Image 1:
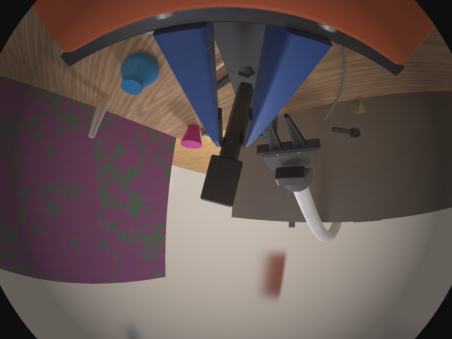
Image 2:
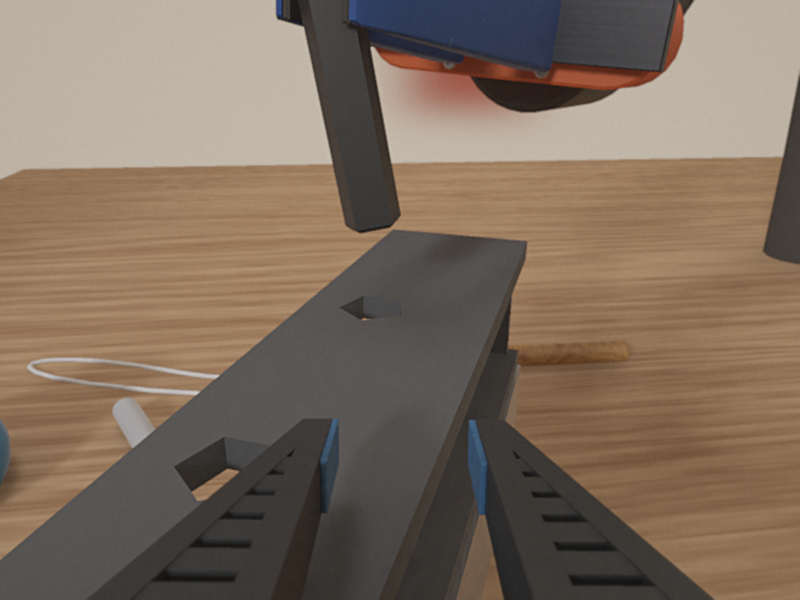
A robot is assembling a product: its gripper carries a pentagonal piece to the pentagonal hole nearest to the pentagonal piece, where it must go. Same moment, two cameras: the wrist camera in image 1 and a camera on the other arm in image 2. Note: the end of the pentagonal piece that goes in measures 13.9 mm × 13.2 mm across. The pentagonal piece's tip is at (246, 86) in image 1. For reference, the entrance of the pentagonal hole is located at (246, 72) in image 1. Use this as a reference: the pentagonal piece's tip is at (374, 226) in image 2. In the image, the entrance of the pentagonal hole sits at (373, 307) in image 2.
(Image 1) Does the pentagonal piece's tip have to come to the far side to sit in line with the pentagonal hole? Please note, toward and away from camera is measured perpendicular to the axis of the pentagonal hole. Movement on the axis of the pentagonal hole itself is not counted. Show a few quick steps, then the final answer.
Image 1: tip at (246, 86), pentagonal hole at (246, 72)
Image 2: tip at (374, 226), pentagonal hole at (373, 307)
Let g be the gap along the axis, d the offset away from image 1's camera, and s the offset to the right in image 1
s ≈ -0.2 mm
In image 1 it looks 12.5 mm out along the axis: 0.66 g + 0.75 d = 12.5
In image 2 it looks 19.6 mm out along the axis: 0.93 g - 0.33 d - 0.18 s = 19.6
Solving: g = 20.5 mm, d = -1.4 mm
Answer: Yes

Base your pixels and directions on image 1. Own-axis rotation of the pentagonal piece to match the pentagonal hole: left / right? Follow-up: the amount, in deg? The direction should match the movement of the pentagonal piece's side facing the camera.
15 degrees left

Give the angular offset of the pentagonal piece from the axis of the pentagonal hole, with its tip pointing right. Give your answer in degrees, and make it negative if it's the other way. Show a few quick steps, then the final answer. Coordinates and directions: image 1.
Tip at (246, 86)
50 mm back along its center line: (233, 139)
If it were straight, that would be at (245, 139)
The difference has a component of 13.1 px left
At about 1.42 px/mm, that's 13.1 / 1.42 = 9.2 mm
Its tail end leans asin(9.2 / 50) = 11° that way, so its tip points right
Answer: 11

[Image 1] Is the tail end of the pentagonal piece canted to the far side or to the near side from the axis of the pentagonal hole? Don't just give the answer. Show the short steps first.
Tip at (246, 86)
50 mm back along its center line: (233, 139)
If it were straight, that would be at (245, 139)
The difference has a component of 1.1 px to the far side
At about 0.58 px/mm, that's 1.1 / 0.58 = 1.9 mm
Its tail end leans asin(1.9 / 50) = 2° that way, so its tip points to the near side
Answer: Far side
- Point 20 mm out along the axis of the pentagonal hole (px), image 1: (246, 87)
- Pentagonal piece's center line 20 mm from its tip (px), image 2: (358, 143)
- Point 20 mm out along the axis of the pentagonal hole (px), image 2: (372, 230)
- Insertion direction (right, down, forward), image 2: [-0.01, 0.93, 0.37]
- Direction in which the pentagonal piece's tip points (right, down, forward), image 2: [0.18, 0.93, 0.32]
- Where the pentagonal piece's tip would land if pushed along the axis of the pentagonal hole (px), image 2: (375, 305)
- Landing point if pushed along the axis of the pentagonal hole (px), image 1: (246, 70)
